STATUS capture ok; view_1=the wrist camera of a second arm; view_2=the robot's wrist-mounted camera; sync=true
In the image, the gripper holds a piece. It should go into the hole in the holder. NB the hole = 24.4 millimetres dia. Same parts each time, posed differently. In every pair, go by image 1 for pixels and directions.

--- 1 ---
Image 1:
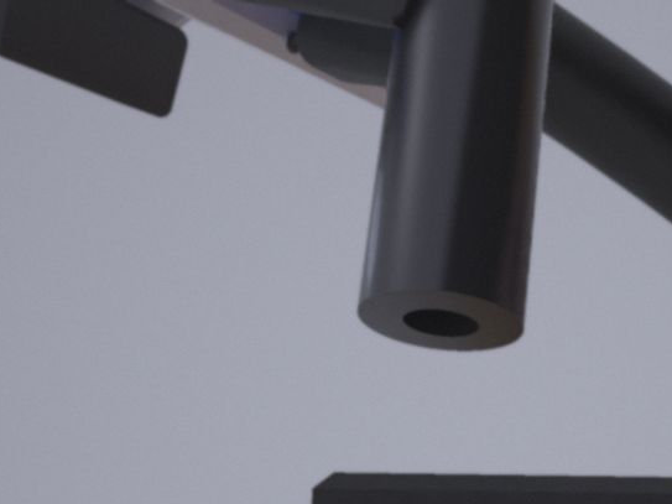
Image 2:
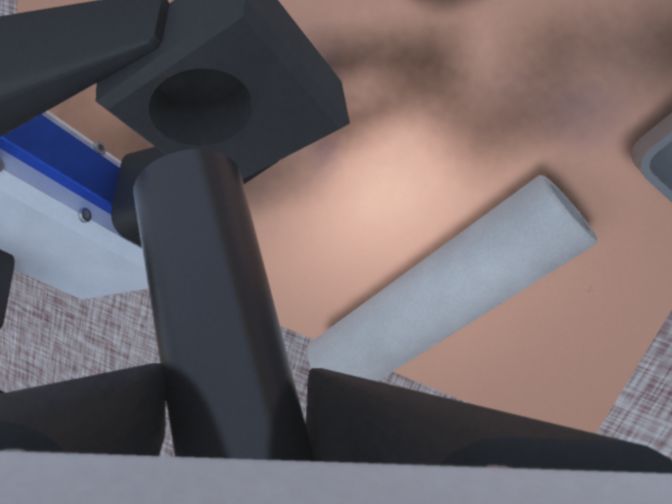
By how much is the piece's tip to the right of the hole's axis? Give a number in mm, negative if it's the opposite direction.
-2.4

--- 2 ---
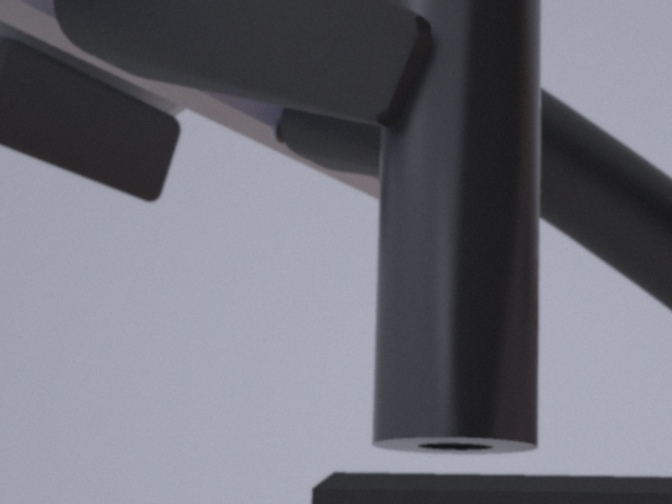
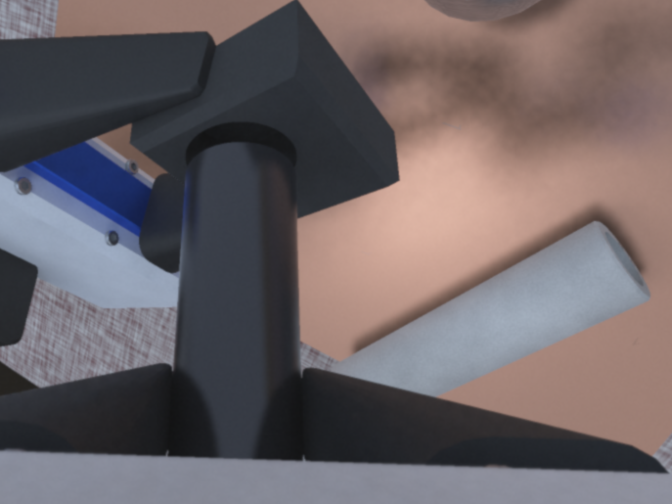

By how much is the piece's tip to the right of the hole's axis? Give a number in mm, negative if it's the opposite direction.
0.0

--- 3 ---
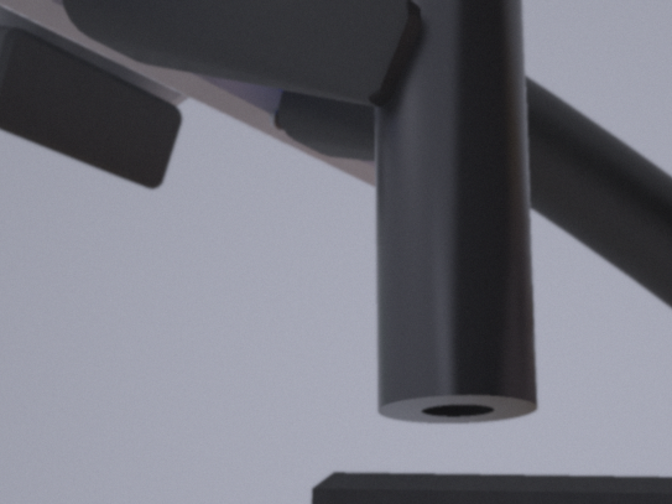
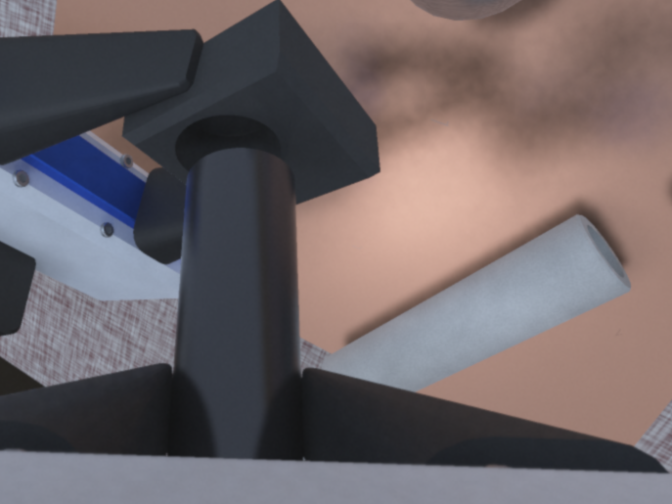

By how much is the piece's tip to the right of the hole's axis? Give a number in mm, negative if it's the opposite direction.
0.3

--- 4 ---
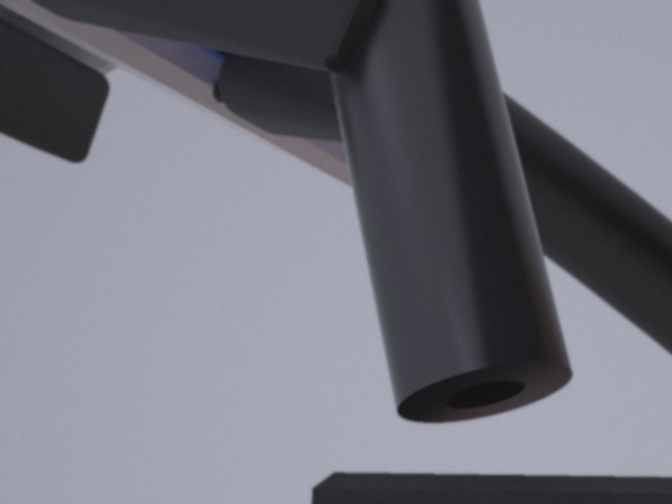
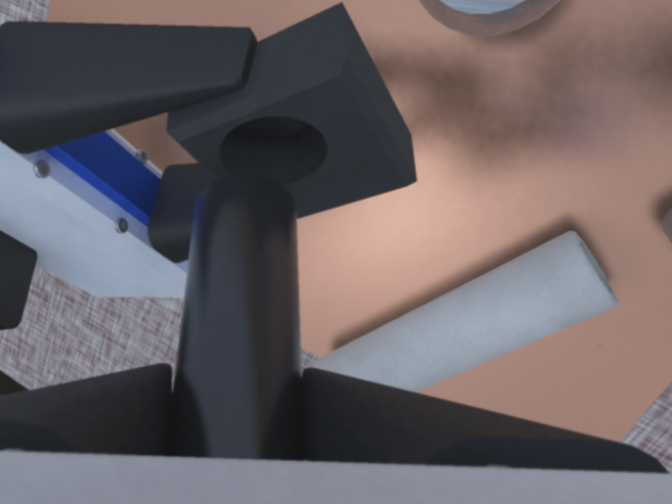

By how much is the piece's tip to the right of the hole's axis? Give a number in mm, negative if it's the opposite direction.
4.0
